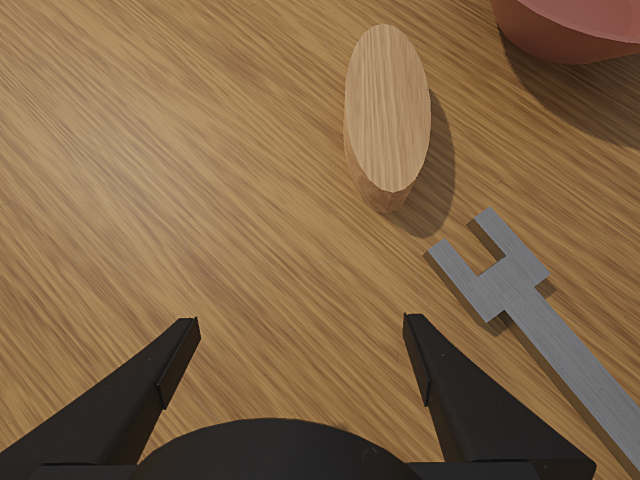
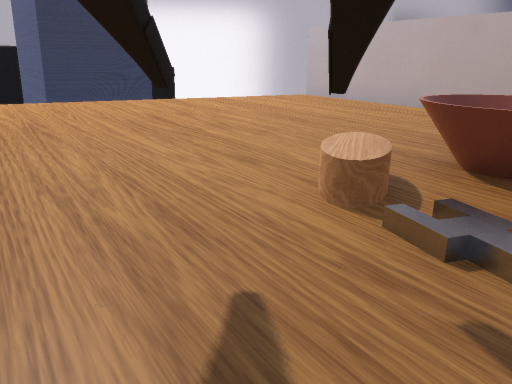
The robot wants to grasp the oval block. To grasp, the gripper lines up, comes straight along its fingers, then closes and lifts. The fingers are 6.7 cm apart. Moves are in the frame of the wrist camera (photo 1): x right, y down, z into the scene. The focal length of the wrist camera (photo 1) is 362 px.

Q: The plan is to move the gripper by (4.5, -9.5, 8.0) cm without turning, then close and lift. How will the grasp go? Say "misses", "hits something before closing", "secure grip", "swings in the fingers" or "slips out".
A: secure grip

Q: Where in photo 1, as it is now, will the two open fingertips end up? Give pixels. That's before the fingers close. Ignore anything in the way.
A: (330, 121) and (452, 117)

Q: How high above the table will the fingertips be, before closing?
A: 2.1 cm
